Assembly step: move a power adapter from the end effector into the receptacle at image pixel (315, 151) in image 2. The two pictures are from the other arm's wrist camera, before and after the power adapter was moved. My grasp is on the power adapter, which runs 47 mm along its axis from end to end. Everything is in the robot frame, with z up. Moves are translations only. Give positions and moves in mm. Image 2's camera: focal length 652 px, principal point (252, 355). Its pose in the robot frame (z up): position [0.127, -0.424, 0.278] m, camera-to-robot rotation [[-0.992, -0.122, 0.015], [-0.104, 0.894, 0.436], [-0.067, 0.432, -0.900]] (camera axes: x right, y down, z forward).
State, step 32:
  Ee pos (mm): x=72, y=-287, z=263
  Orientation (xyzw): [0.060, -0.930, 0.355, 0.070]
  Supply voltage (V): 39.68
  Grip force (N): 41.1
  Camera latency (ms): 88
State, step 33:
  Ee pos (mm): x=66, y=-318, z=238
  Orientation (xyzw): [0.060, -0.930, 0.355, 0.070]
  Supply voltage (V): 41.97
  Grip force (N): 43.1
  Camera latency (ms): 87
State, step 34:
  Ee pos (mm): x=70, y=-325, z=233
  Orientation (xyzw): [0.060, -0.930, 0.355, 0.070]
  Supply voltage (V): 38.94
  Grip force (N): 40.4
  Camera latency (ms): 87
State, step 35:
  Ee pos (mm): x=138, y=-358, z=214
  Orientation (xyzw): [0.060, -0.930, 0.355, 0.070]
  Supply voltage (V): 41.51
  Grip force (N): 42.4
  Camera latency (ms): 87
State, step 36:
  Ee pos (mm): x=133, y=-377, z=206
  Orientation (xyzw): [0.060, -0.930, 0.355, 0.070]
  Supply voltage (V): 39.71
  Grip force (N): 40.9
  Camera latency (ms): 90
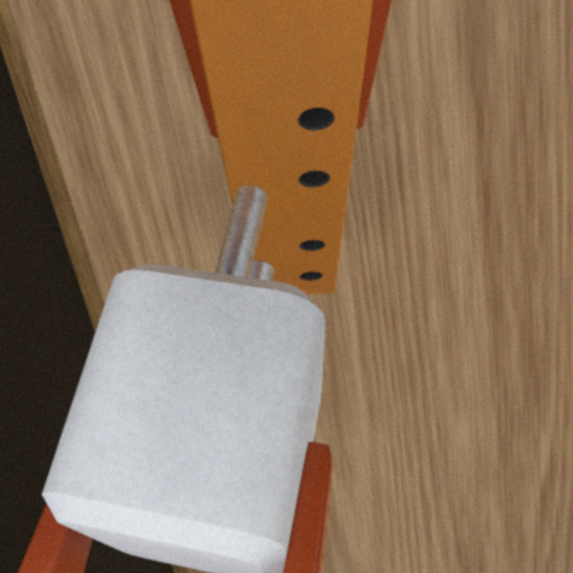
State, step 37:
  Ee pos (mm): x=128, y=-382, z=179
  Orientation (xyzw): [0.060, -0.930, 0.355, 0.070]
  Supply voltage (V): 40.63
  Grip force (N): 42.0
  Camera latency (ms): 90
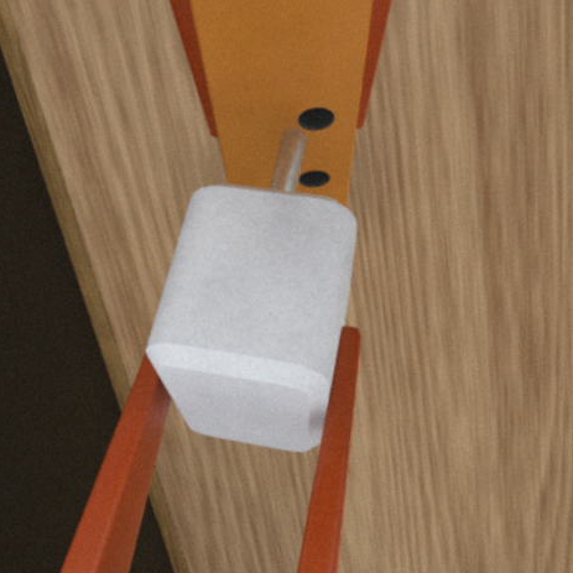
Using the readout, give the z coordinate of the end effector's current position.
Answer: 179 mm
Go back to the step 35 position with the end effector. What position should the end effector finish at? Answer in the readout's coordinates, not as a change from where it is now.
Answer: x=138, y=-358, z=214
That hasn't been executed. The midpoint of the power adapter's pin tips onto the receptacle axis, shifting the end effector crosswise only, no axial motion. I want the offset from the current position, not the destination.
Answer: x=-3, y=-1, z=0
